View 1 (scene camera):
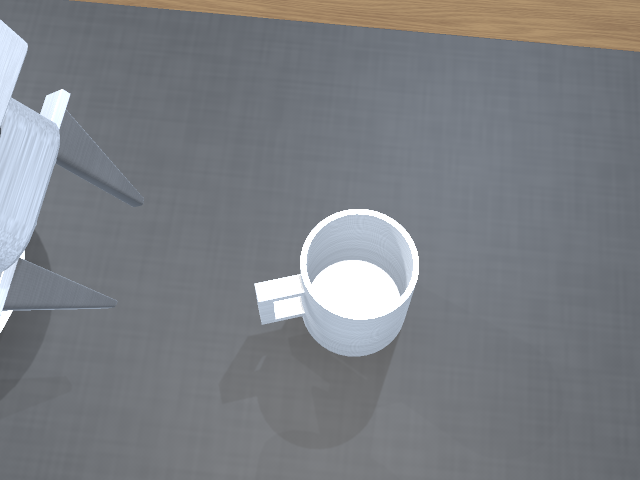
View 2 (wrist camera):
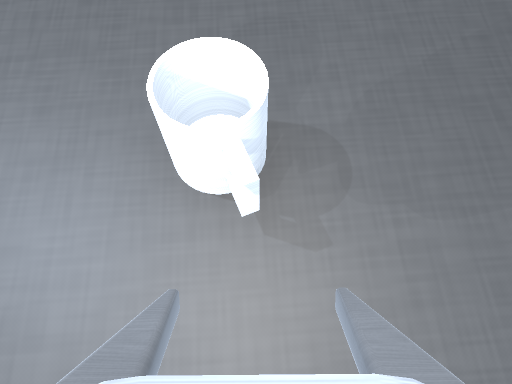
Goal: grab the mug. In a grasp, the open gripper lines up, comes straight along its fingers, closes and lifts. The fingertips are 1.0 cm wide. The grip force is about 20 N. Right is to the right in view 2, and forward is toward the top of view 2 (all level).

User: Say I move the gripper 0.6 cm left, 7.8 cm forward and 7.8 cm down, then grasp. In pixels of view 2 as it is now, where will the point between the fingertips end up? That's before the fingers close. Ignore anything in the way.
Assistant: [247, 195]

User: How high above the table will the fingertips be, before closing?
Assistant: 3.0 cm

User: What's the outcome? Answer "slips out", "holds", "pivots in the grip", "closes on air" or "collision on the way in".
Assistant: holds

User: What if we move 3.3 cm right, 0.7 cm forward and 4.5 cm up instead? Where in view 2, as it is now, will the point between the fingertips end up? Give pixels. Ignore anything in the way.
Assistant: [380, 240]

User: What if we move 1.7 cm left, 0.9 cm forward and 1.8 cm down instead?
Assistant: [216, 286]
